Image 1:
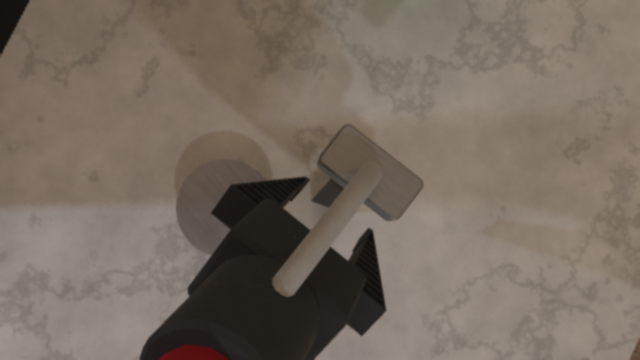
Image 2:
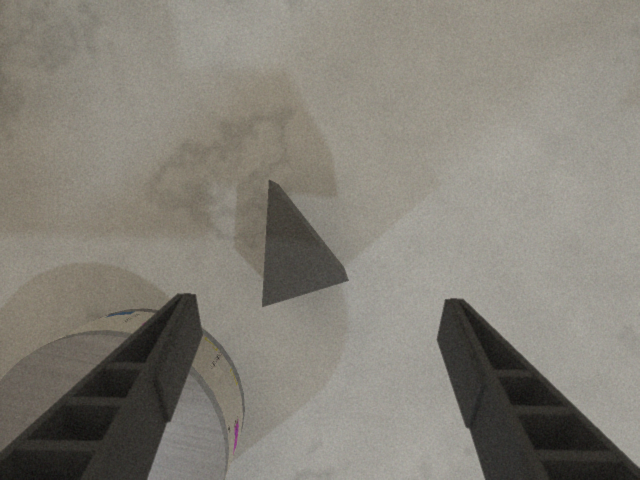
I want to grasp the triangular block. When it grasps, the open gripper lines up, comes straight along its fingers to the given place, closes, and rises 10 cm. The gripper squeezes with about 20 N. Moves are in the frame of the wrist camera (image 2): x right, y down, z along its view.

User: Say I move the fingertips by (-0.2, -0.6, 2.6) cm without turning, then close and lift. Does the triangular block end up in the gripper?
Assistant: No
